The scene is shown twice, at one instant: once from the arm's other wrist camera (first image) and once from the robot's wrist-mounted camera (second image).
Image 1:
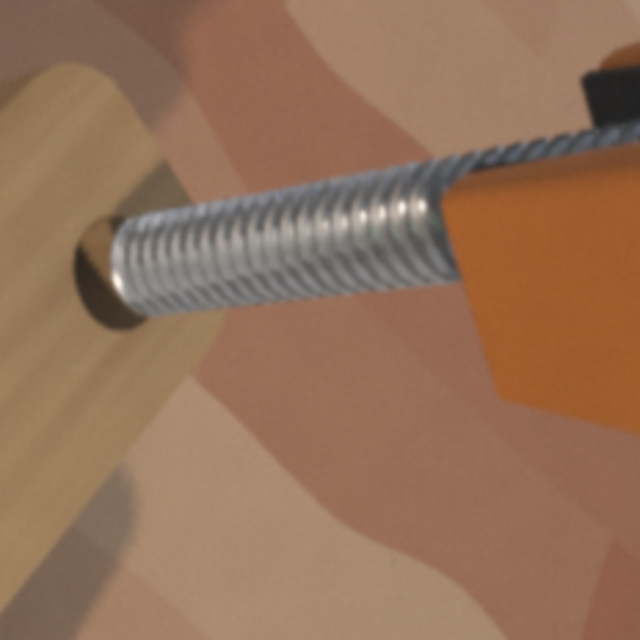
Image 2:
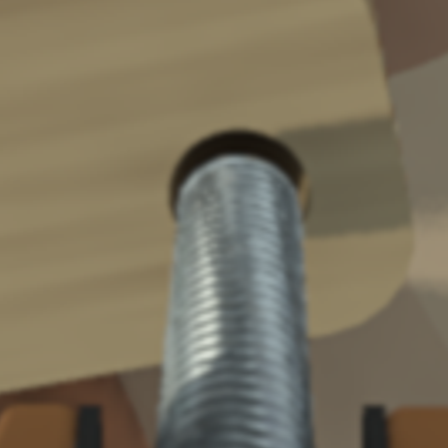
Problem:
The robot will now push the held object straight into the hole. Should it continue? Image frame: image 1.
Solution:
Yes. It's lined up and straight, so slide it straight in.
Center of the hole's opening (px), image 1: (117, 273)
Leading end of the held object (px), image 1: (145, 266)
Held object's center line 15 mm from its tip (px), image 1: (274, 246)
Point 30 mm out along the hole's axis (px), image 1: (393, 233)
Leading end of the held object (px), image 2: (239, 212)
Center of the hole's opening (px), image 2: (239, 195)
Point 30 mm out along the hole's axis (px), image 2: (237, 390)
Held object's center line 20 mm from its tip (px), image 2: (237, 337)
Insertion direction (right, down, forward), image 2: [0.03, -0.21, 0.98]
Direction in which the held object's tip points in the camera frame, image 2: [0.04, -0.20, 0.98]
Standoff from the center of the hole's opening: 4 mm
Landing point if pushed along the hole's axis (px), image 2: (239, 192)
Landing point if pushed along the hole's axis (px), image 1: (116, 270)
